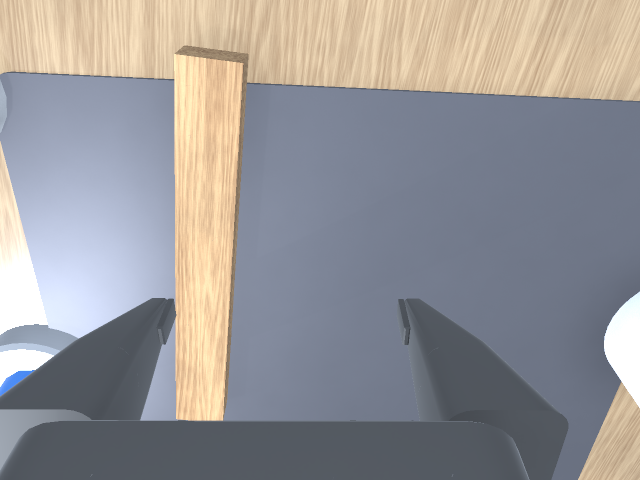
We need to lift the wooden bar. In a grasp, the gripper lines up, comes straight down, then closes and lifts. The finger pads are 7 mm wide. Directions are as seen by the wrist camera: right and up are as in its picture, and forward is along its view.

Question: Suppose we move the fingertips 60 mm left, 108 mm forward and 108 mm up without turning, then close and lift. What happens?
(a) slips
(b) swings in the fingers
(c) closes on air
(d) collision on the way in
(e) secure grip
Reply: e
